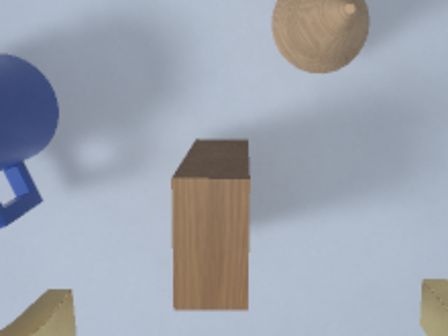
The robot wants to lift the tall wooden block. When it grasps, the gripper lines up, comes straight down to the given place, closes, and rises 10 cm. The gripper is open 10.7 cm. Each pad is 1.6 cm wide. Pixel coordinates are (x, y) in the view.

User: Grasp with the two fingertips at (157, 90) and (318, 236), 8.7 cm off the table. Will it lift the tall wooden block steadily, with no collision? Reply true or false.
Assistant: false
